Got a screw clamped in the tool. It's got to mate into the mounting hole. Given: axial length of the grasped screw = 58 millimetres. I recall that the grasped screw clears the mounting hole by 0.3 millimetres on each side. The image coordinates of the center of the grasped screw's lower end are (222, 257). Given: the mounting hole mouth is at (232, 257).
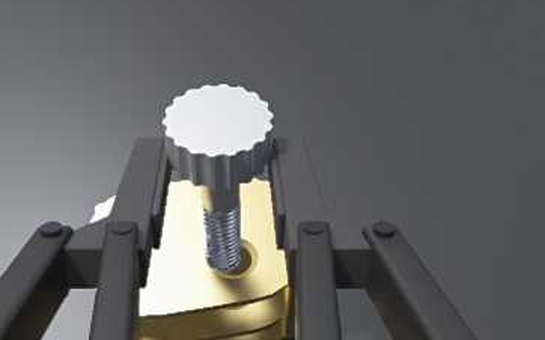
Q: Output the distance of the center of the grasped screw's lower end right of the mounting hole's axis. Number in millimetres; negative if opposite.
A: -3.2
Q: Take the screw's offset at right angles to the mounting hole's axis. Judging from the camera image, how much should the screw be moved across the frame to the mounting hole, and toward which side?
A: 3.2 mm toward the right
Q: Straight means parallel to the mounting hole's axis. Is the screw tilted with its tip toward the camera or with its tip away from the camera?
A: It's tilted 2° with its tip toward the camera.
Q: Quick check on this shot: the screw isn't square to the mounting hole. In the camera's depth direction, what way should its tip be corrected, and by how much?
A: Away from the camera, 2°
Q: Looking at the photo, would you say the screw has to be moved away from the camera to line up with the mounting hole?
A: Yes
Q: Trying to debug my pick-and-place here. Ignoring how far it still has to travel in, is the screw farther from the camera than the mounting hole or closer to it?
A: Closer
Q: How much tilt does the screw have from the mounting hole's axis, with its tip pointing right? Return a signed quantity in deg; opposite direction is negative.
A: 1
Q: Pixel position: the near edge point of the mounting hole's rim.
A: (232, 273)
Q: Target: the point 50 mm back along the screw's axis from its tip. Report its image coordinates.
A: (218, 140)
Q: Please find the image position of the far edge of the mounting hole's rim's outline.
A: (232, 241)
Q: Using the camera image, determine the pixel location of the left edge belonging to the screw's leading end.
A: (204, 257)
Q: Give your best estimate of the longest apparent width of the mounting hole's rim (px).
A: 39 px
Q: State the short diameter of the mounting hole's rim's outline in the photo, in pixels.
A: 32 px
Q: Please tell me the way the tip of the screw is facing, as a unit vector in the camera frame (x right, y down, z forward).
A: [0.02, 0.74, 0.68]
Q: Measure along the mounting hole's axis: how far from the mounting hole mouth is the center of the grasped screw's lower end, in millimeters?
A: 2.7 mm
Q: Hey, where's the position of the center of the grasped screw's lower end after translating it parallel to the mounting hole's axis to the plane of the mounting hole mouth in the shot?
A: (222, 262)
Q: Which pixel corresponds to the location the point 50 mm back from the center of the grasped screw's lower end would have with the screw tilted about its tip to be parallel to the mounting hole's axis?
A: (221, 144)
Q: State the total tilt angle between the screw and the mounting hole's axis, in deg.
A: 2°
